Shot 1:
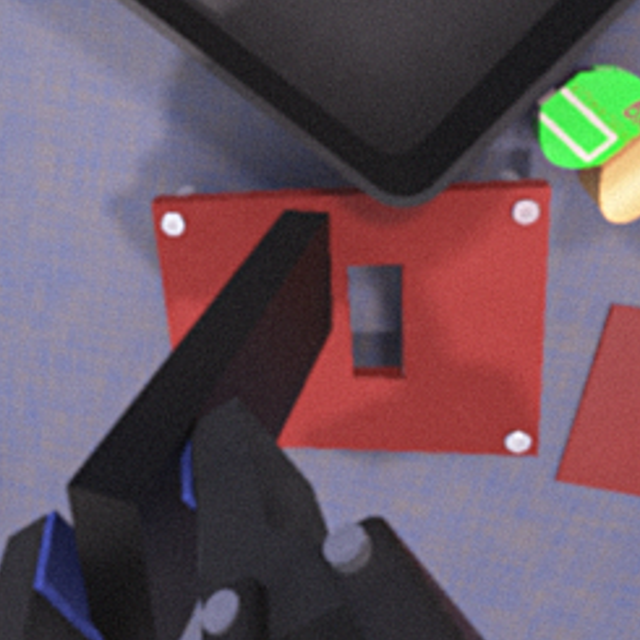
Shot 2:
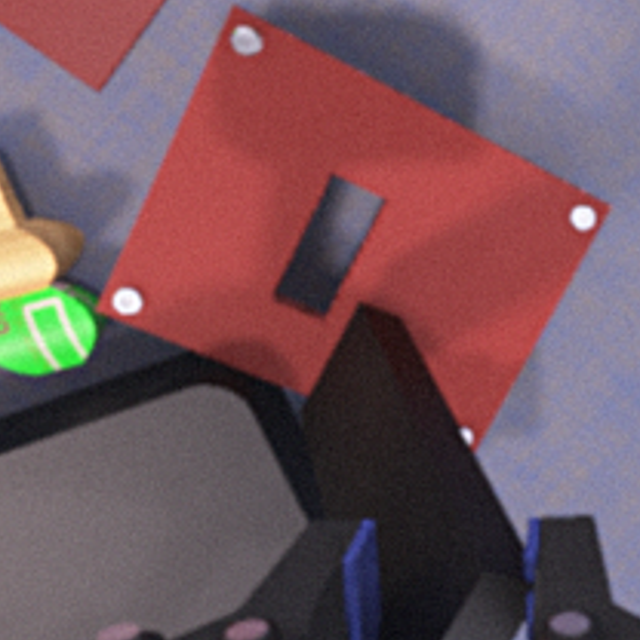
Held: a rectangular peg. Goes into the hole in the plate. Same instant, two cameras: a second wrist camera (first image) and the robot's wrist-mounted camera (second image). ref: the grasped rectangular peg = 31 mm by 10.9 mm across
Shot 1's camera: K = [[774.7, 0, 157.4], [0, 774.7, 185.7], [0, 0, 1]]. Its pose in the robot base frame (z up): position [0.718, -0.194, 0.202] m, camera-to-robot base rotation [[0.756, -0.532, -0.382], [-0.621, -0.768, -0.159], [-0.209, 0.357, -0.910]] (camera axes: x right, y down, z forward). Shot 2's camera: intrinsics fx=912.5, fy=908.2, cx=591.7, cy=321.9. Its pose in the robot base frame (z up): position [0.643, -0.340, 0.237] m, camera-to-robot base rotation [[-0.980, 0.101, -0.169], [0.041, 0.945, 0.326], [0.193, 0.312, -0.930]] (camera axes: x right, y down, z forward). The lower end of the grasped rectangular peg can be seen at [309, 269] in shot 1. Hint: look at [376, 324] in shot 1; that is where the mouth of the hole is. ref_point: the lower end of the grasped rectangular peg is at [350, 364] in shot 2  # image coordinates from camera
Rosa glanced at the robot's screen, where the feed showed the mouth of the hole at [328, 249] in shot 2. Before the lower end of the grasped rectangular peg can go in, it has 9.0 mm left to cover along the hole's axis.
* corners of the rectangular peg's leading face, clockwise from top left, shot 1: [284, 208], [329, 212], [333, 327], [290, 321]
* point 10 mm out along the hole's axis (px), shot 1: [378, 345]
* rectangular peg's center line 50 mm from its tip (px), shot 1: [237, 385]
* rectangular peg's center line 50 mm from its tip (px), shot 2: [394, 481]
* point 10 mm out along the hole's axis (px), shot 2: [325, 260]
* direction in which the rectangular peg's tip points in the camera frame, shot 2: [-0.39, -0.41, 0.83]
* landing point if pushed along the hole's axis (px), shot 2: [352, 351]
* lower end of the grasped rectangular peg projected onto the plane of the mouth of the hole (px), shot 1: [310, 252]

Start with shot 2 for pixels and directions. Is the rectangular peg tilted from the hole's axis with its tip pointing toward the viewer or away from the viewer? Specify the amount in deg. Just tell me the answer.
toward, 4°

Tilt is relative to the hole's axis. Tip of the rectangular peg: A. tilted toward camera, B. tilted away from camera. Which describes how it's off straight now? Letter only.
A

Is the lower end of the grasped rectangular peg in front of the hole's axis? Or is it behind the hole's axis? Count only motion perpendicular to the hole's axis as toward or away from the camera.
behind

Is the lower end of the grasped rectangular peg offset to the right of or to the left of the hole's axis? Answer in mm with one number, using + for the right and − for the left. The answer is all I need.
10.3

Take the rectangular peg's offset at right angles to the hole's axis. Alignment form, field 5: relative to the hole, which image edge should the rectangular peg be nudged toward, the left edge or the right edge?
Left edge

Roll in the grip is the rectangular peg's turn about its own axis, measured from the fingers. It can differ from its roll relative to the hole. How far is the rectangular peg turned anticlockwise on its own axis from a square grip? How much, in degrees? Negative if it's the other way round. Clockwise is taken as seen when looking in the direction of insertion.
-34

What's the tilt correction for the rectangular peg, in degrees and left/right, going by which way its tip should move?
13° right

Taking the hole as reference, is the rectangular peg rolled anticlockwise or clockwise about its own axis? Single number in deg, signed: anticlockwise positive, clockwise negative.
-1
